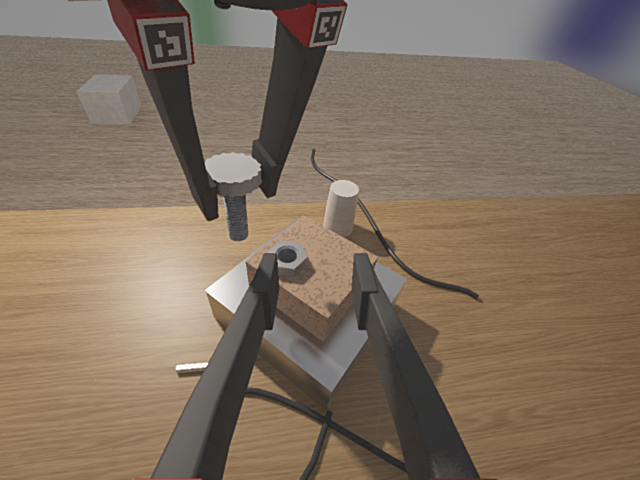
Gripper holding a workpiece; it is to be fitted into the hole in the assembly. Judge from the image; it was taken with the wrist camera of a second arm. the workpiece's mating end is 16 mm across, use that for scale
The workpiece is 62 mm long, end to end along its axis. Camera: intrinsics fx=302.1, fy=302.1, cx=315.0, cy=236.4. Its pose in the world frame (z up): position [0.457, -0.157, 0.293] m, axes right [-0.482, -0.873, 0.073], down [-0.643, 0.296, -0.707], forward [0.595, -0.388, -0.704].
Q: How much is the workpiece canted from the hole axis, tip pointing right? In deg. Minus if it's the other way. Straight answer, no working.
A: -2

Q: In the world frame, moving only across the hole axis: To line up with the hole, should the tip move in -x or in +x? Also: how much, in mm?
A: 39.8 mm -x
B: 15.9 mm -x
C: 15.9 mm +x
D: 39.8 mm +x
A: B

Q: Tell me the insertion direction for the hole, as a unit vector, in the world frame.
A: [0.00, 0.00, -1.00]

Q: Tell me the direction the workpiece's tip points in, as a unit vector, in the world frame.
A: [-0.02, 0.04, -1.00]
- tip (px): (238, 235)
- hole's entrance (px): (287, 254)
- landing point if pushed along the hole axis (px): (241, 254)
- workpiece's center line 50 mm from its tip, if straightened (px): (230, 183)
